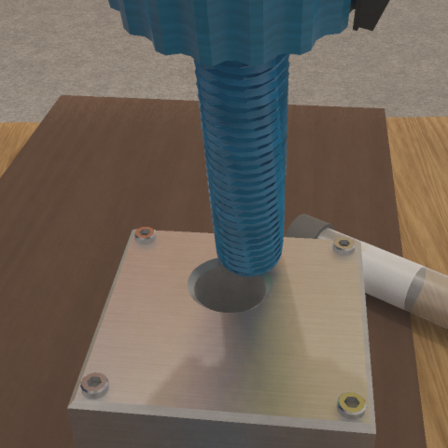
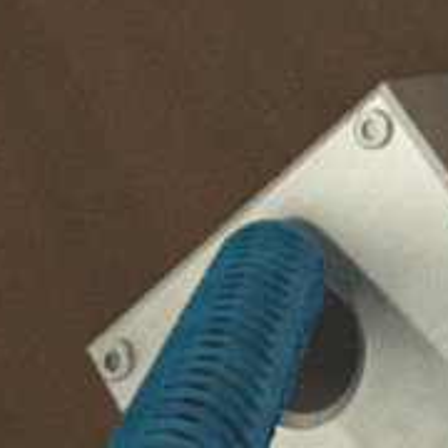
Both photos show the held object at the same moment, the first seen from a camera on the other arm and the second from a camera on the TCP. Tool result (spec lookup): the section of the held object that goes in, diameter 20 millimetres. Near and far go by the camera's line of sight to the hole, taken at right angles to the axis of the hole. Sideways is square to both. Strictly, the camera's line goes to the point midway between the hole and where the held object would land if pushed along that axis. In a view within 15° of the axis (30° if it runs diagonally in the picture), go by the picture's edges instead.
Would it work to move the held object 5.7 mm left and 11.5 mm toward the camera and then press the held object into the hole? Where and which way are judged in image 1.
No. Swing the held object's tail end 20.9° away from the camera, pivoting on its tip. Then make that move, and slide it straight in.
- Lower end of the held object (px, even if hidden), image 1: (249, 248)
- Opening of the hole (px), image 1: (230, 283)
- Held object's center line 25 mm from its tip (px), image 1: (247, 199)
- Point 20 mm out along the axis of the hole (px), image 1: (229, 226)
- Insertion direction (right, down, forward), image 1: [0.02, 0.83, 0.56]
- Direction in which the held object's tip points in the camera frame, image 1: [0.06, 0.57, 0.82]
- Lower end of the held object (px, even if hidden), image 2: (271, 273)
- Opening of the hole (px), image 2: (298, 349)
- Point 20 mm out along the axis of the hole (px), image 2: (242, 382)
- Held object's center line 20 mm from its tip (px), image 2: (241, 337)
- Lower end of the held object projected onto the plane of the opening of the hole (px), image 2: (279, 269)
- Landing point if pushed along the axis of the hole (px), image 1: (249, 257)
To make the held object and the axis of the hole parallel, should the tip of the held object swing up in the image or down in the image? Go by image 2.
Down
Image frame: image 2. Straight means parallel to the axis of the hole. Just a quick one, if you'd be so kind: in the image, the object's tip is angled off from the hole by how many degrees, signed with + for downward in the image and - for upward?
-20.3°
